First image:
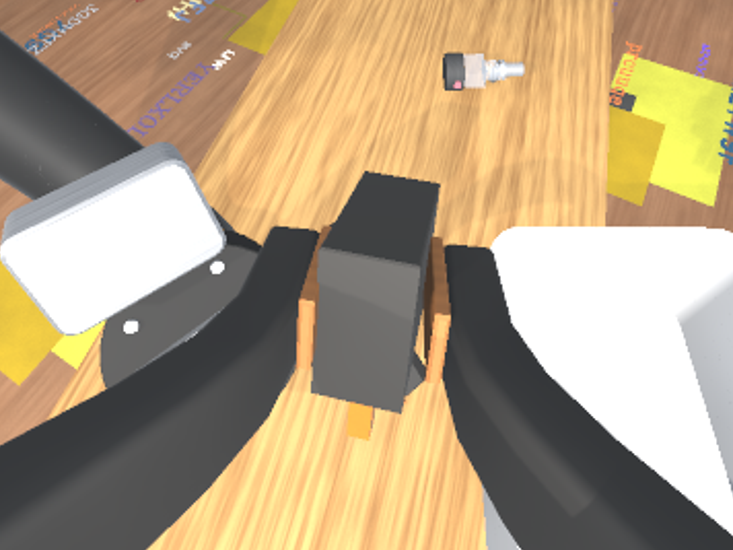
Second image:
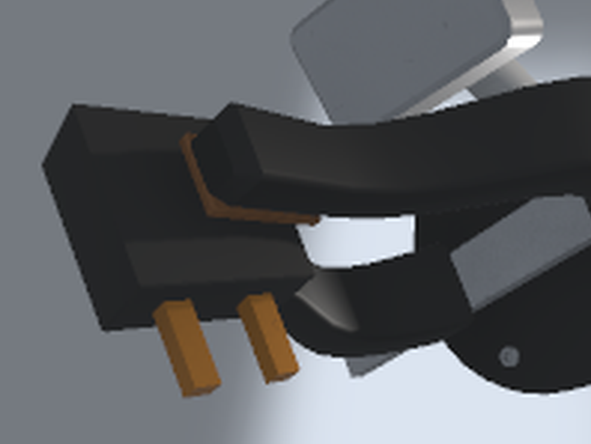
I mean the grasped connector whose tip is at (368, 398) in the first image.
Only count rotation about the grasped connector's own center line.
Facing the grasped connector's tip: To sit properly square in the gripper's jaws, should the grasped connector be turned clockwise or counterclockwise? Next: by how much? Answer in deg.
Clockwise, 8°
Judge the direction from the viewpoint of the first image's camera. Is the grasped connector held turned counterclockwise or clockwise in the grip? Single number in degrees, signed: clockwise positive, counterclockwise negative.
8
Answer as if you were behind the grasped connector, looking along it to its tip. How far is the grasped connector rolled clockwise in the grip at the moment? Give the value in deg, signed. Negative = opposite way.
8
